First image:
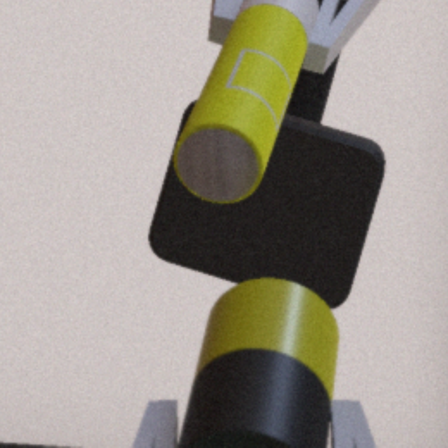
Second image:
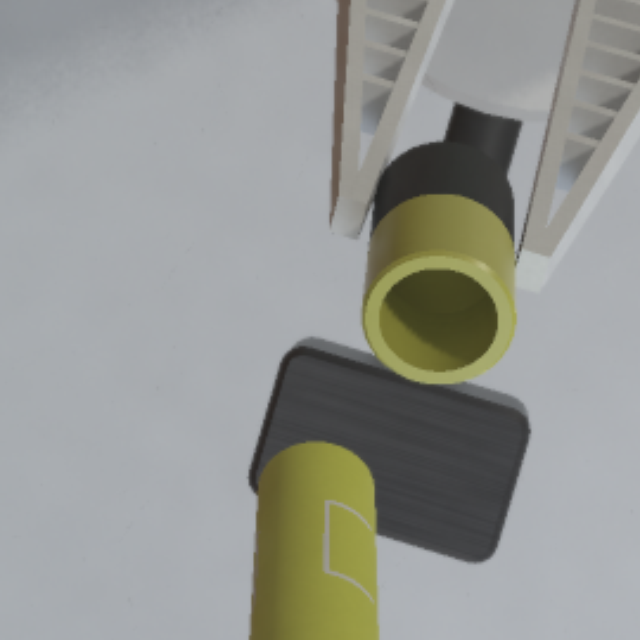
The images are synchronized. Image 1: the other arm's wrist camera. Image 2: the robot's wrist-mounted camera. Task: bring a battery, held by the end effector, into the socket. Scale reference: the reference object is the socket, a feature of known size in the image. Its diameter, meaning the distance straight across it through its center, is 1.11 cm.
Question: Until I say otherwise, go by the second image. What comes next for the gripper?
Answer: Tilt the battery's back end 4° left, pivoting on its tip. Shift the battery 10 mm right and 11 mm closer to the camera. Then slide it straight in.
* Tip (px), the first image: [217, 165]
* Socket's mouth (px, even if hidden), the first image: [273, 331]
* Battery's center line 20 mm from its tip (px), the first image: [250, 85]
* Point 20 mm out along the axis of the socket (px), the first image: [291, 227]
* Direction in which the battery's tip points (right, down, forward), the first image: [-0.18, 0.40, -0.90]
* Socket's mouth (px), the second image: [438, 320]
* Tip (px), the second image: [316, 488]
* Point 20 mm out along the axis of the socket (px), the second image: [432, 439]
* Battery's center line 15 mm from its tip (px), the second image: [314, 590]
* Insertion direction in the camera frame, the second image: [0.09, -0.45, 0.89]
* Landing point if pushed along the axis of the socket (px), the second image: [326, 408]
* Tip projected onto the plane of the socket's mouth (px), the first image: [199, 232]
